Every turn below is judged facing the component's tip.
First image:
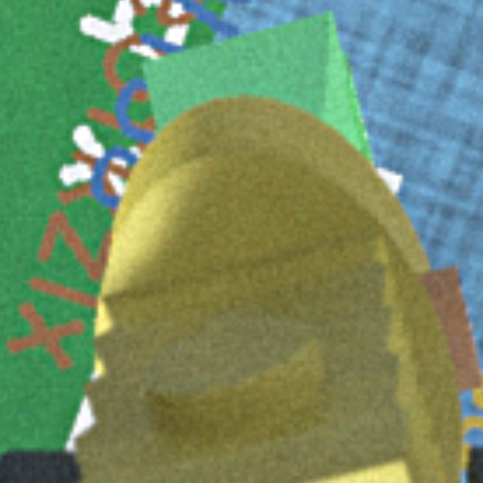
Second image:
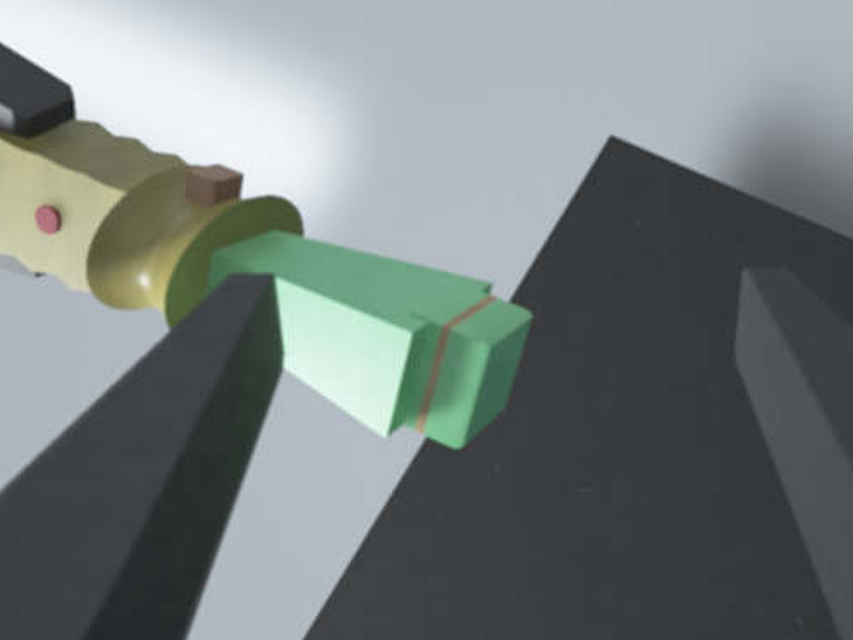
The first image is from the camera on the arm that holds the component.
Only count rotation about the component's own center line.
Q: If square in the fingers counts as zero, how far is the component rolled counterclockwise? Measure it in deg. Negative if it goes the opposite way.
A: -14
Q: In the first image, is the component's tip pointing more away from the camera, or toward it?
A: away
